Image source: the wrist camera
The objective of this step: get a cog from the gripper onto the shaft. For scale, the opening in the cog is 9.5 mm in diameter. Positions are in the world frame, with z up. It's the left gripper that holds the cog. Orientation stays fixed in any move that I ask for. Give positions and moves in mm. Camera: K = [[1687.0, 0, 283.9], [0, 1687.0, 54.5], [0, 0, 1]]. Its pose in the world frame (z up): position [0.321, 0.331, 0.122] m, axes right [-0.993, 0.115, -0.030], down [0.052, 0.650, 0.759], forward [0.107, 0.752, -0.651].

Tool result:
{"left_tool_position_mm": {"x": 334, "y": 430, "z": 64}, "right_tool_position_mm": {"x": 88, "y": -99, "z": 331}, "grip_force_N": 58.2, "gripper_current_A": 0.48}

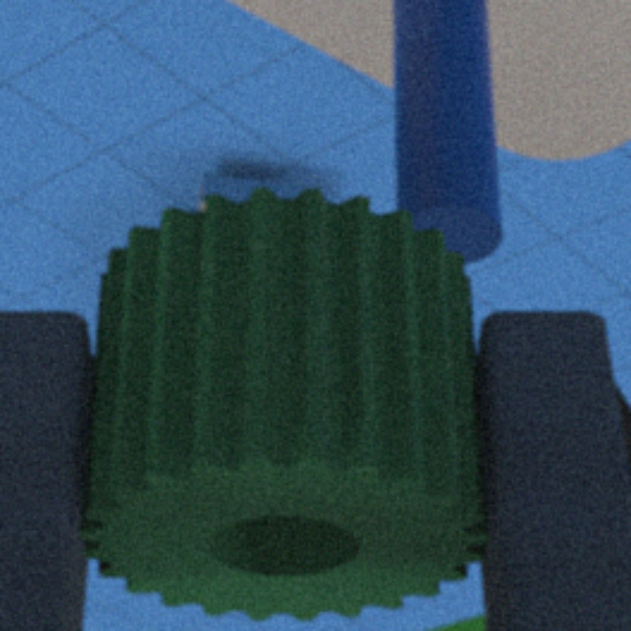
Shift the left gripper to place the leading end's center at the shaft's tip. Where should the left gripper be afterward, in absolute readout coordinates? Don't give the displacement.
{"x": 323, "y": 440, "z": 53}
